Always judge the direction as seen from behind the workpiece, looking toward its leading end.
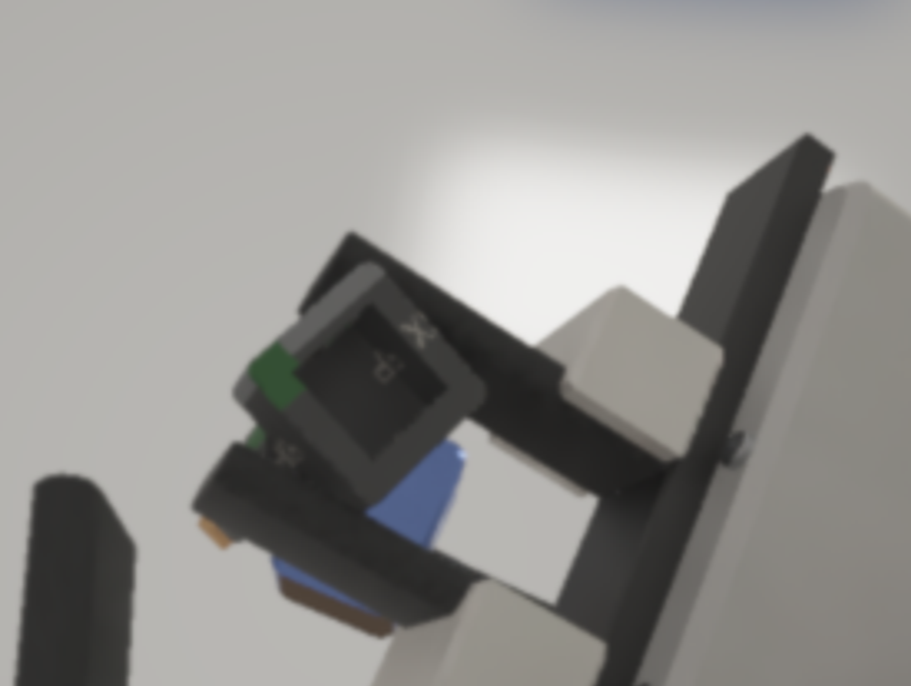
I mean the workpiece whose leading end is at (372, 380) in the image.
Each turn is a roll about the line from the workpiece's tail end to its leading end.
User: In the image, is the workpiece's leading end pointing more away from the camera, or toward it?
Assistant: Toward

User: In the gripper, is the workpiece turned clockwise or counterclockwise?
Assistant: Counterclockwise

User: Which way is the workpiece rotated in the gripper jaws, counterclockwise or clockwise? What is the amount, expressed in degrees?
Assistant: 18° counterclockwise
